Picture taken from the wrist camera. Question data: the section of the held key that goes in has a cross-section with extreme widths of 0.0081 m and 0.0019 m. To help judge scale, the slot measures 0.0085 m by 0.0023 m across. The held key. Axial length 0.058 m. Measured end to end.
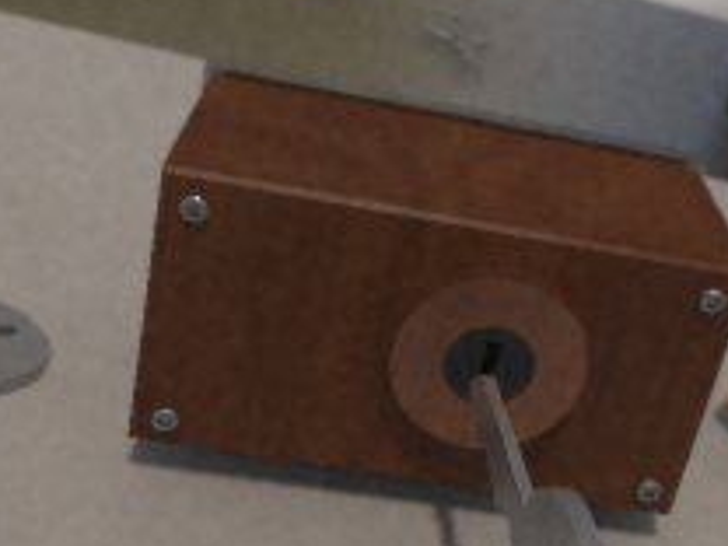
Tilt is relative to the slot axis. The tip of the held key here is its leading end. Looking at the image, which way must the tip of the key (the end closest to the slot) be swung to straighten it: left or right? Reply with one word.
right
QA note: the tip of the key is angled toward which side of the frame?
Left
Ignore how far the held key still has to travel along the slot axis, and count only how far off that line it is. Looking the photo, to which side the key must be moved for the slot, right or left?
Right
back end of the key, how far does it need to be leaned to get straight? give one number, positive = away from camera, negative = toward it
-5°
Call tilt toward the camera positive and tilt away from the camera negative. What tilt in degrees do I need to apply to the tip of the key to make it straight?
-5°
